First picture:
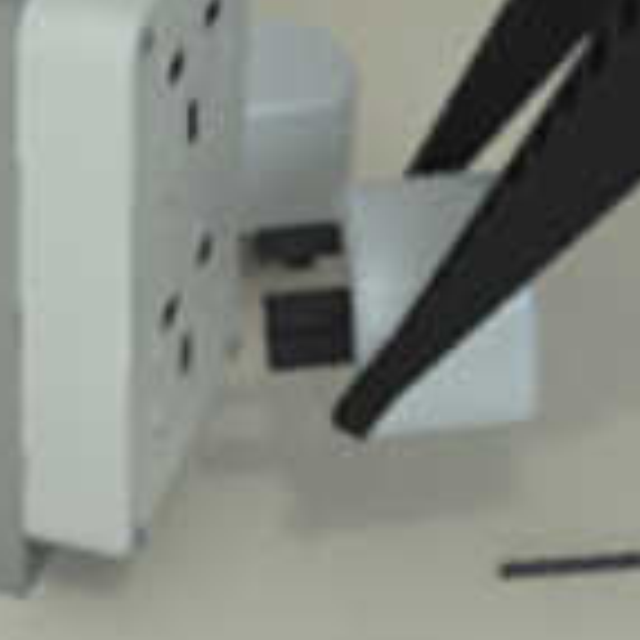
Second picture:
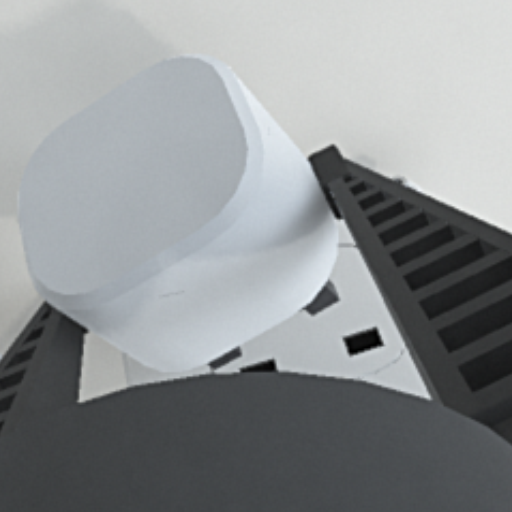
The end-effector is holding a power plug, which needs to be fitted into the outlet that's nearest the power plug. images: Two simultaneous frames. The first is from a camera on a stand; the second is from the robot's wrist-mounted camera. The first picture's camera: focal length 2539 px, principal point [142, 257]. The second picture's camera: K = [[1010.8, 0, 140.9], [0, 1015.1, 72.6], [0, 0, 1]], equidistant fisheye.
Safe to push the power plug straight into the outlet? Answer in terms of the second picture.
Not yet. Tilt the power plug's back end 19.1° to the right and 8.4° away from the viewer, pivoting on its tip. Roll it 2.0° clockwise, as seen from its back end. Move the power plug 6 mm to the right. Then guide it straight in.
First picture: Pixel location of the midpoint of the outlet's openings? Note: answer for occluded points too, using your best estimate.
[186, 321]
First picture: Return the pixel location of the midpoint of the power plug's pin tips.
[263, 319]
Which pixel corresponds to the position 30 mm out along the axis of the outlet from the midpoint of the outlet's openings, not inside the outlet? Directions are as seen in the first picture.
[339, 352]
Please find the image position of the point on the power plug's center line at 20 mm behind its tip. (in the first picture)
[367, 308]
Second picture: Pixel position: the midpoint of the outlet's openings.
[299, 322]
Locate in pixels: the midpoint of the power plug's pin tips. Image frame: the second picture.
[260, 290]
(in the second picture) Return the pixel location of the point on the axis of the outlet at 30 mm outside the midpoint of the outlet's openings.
[278, 228]
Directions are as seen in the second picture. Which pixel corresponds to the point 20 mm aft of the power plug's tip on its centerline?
[212, 248]
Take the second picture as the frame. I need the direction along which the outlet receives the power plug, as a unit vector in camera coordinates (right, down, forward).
[0.24, 0.76, 0.60]
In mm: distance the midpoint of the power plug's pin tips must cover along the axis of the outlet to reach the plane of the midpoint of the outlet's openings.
13 mm
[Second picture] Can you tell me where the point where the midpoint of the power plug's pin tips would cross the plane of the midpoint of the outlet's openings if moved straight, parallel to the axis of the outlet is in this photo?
[270, 329]
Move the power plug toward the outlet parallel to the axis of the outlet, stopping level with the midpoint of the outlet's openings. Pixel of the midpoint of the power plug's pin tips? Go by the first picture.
[196, 306]
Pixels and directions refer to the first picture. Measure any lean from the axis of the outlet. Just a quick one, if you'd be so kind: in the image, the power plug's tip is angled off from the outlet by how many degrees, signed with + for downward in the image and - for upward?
+17.0°
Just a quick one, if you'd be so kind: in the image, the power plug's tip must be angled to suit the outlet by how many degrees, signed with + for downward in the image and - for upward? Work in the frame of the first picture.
-17.0°
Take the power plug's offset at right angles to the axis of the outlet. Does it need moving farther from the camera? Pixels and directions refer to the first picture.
No.
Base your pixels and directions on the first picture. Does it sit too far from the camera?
Yes.
